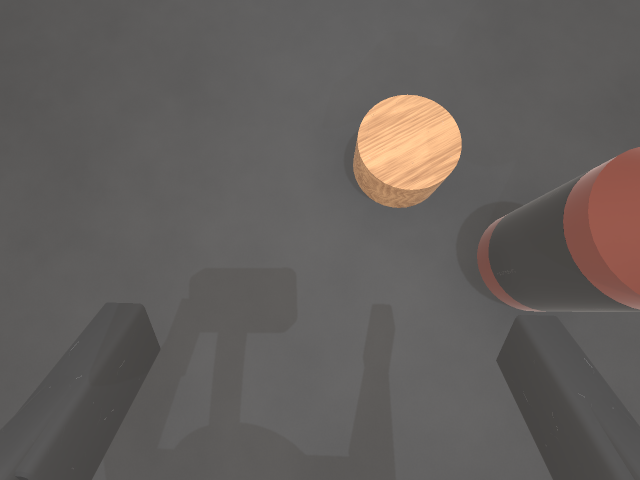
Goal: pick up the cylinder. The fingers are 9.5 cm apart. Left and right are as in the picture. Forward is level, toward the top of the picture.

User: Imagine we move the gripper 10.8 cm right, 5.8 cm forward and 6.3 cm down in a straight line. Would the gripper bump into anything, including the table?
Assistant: Yes.
